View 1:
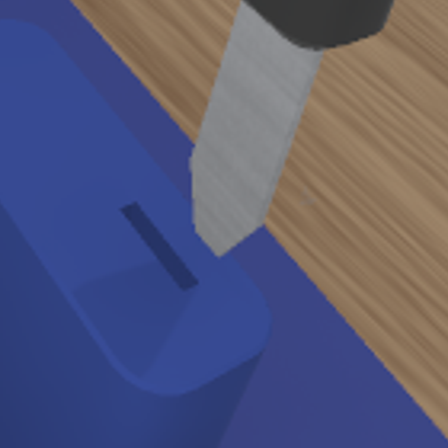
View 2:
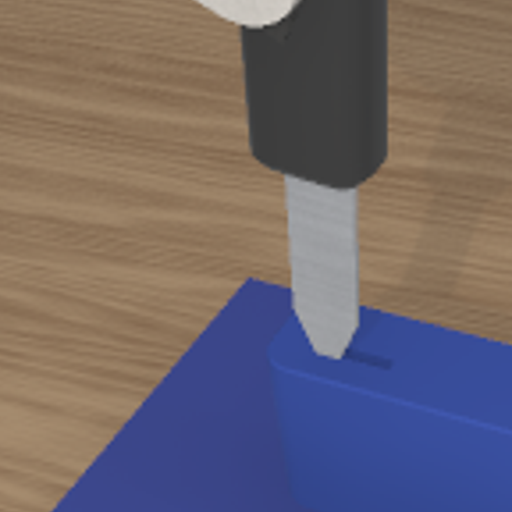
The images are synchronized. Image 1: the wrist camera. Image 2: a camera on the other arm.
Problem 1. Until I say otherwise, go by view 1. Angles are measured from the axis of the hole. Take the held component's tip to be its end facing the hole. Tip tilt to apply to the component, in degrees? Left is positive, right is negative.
+3.7°

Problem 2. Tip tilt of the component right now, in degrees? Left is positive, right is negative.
-3.7°

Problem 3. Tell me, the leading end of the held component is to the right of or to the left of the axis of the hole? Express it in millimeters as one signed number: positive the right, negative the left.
5.3

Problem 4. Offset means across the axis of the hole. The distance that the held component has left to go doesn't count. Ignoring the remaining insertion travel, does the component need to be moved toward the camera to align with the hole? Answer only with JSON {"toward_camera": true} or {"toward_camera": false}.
{"toward_camera": true}

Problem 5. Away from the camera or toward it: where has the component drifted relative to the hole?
Away from it
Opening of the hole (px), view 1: [158, 245]
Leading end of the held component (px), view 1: [208, 242]
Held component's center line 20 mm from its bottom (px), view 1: [253, 109]
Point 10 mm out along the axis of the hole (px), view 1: [184, 182]
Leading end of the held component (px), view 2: [328, 355]
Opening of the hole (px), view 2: [358, 356]
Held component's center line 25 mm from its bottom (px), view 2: [322, 223]
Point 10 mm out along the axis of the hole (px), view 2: [353, 307]
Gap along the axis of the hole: 2.1 mm
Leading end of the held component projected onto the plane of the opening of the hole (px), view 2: [329, 365]
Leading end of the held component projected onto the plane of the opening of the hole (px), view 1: [202, 255]
